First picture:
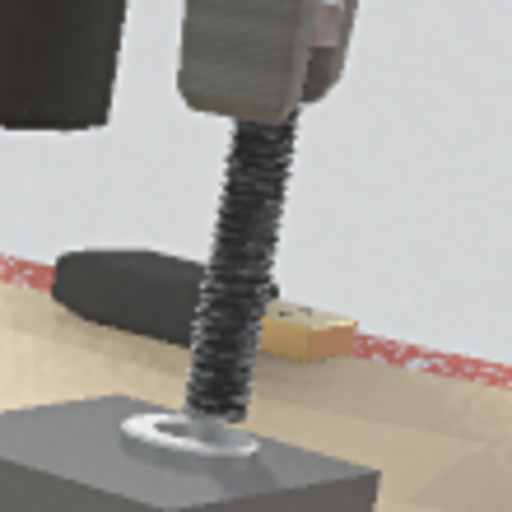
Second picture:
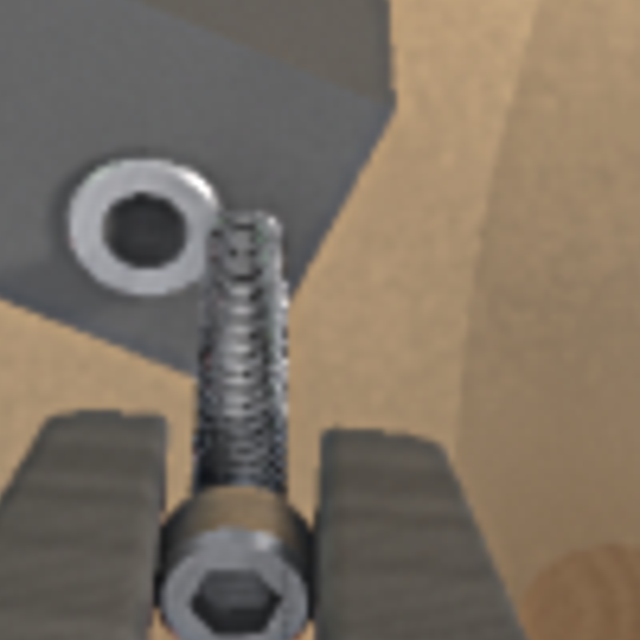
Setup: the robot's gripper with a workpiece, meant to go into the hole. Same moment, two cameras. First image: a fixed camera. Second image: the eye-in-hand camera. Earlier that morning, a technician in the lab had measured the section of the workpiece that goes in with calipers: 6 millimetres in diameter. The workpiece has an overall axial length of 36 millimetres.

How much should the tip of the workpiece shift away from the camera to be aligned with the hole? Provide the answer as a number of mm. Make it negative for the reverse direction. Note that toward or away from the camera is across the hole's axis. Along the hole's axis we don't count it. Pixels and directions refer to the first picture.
-7.1

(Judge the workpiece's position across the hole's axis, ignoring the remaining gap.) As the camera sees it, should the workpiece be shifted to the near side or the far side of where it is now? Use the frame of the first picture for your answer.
the near side
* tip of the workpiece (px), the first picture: (213, 414)
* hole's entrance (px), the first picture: (190, 431)
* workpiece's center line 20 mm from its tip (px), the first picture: (255, 182)
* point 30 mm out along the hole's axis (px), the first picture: (250, 74)
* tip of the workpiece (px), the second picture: (245, 242)
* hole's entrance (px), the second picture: (144, 231)
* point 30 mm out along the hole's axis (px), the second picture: (104, 508)
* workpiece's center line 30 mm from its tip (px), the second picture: (237, 524)
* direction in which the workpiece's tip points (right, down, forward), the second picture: [0.03, -0.37, 0.93]
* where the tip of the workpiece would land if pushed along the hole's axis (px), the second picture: (245, 241)
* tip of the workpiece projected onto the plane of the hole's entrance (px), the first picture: (213, 417)
